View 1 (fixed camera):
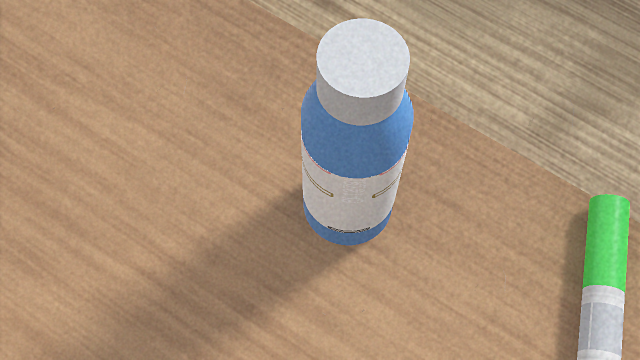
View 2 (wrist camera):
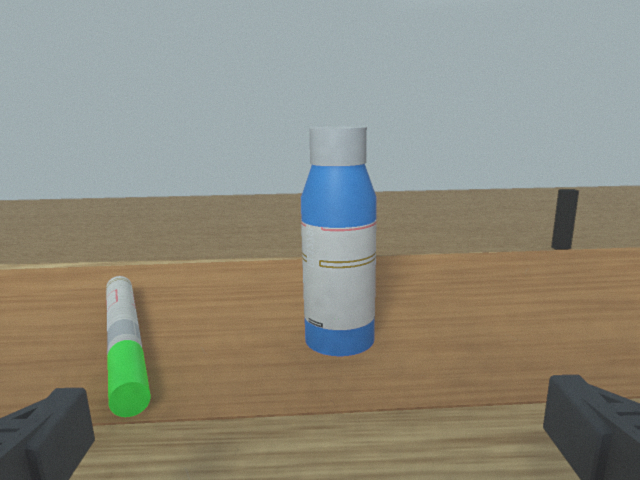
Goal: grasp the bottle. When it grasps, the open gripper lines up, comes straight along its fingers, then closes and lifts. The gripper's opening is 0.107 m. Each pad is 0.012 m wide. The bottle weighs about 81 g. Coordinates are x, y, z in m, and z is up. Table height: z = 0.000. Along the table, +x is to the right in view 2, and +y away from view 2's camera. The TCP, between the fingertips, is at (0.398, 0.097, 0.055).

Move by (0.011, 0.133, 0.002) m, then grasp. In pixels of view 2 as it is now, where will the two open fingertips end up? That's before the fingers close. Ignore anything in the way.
(236, 243) and (444, 238)

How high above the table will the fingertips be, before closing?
0.057 m

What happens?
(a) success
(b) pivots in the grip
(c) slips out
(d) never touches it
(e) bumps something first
a
